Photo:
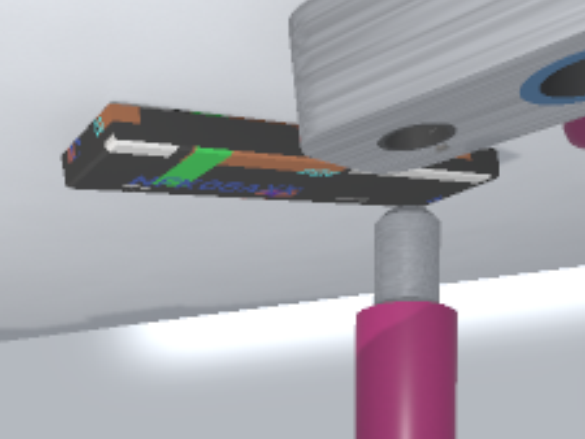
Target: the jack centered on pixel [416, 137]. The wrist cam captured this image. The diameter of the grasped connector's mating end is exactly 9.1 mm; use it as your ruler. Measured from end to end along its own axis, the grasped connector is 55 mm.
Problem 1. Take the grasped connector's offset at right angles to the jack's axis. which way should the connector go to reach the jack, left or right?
right

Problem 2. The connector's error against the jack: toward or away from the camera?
Toward

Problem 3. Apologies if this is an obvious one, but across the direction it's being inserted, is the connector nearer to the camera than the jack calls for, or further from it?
nearer

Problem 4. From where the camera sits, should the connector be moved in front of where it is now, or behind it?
behind

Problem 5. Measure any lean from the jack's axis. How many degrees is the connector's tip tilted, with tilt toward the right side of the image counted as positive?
5°

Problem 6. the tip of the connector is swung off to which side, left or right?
right

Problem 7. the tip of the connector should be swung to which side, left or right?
left

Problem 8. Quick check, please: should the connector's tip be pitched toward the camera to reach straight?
Yes

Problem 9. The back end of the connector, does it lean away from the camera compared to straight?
No
